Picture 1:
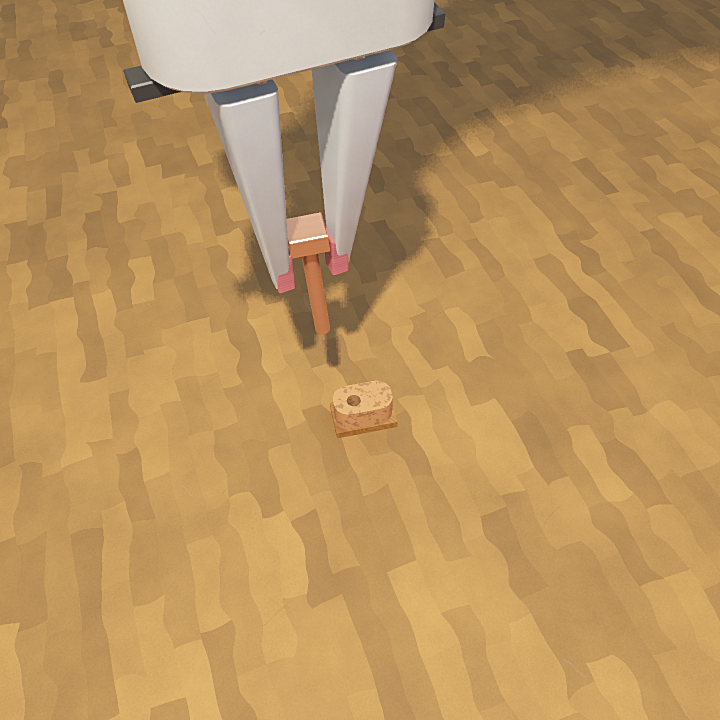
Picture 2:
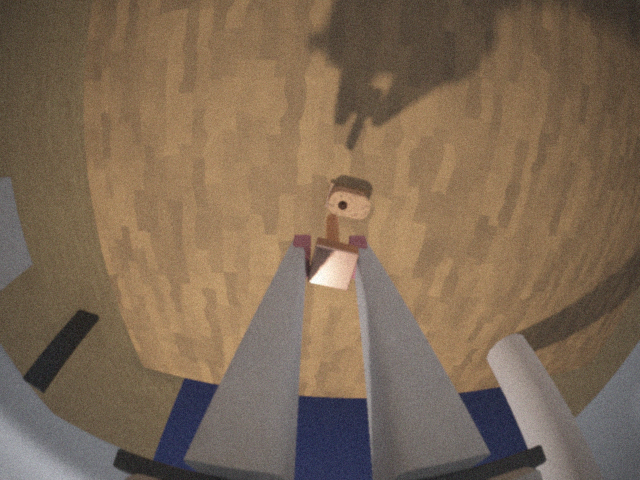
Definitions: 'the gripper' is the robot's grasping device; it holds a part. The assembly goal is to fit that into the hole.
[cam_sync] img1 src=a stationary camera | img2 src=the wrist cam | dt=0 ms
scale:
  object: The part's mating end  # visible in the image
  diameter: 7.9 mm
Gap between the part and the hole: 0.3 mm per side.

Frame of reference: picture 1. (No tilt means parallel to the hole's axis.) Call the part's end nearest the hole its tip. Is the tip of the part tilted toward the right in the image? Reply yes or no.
yes
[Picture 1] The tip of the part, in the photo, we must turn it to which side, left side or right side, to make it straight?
left
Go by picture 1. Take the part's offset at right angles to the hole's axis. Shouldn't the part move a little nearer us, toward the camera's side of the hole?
Yes
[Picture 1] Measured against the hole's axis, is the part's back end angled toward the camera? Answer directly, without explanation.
no
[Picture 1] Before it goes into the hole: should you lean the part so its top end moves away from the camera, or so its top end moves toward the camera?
toward
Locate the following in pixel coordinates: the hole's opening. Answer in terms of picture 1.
(353, 400)
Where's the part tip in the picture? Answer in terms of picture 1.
(322, 328)
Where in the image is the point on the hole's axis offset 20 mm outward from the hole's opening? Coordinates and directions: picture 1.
(352, 380)
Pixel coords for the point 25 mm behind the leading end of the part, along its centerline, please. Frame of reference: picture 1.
(316, 294)
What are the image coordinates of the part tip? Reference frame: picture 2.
(332, 219)
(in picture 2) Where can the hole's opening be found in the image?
(342, 205)
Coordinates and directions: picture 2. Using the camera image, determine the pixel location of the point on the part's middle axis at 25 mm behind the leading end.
(332, 233)
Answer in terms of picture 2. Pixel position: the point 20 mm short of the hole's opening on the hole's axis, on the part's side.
(344, 213)
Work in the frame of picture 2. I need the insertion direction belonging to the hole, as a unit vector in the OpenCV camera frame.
[0.01, -0.43, 0.90]
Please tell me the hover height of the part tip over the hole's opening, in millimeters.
60.2
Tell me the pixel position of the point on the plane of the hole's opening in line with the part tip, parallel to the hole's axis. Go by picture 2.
(329, 193)
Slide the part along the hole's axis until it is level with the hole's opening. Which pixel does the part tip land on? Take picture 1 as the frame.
(329, 394)
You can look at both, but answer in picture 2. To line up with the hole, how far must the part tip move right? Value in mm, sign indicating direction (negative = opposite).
9.2
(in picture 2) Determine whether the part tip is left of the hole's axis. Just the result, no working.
yes
